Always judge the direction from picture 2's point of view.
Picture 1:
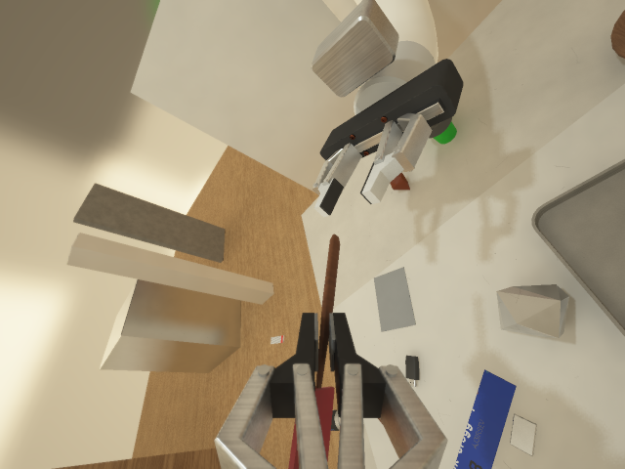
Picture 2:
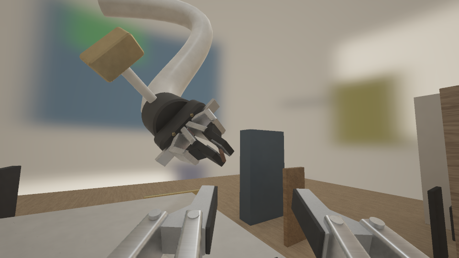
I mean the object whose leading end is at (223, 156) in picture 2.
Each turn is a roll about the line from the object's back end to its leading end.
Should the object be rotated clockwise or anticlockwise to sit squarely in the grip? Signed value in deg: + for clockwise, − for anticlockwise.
-32

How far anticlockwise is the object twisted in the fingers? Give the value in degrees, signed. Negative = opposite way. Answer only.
-32
